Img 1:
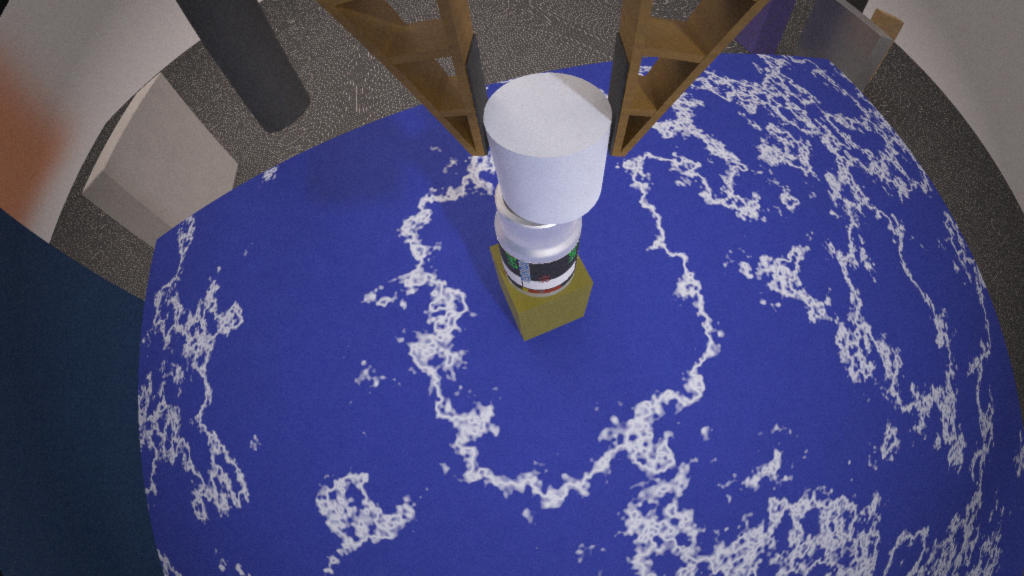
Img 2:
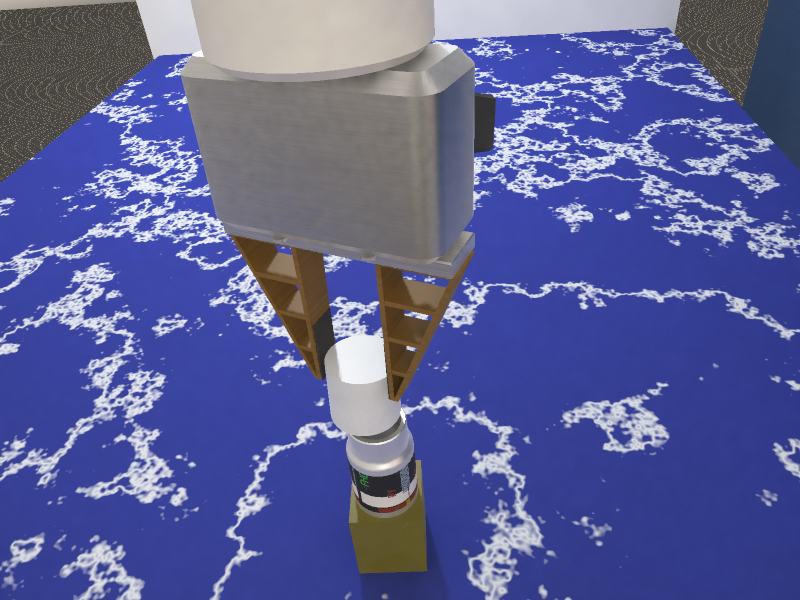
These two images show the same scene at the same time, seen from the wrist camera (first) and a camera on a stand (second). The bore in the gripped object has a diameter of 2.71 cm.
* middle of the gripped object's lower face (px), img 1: (550, 181)
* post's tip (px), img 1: (536, 192)
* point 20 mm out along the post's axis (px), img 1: (534, 146)
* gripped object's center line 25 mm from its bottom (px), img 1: (547, 122)
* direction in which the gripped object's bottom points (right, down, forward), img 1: [0.10, 0.32, 0.94]
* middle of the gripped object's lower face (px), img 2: (365, 410)
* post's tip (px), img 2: (376, 420)
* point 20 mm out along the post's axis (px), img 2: (371, 387)
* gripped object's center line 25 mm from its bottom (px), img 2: (362, 366)
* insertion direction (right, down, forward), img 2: [0.08, 0.79, 0.61]
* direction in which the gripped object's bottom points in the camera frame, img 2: [0.02, 0.82, 0.58]
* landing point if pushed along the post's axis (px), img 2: (367, 417)
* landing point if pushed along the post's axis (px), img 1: (550, 191)
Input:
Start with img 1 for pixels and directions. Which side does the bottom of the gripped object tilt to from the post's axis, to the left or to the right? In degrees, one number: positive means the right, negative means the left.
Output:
+2
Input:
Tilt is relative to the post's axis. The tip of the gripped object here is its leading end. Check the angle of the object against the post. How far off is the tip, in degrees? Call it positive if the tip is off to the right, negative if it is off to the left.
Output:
+2°
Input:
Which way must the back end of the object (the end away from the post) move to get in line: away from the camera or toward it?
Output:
Away from the camera
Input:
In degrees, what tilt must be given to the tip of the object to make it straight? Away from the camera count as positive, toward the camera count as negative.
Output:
-3°
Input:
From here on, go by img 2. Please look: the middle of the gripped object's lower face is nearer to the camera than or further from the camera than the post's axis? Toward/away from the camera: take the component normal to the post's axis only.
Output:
further
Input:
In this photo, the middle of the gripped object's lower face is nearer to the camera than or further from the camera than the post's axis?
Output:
further
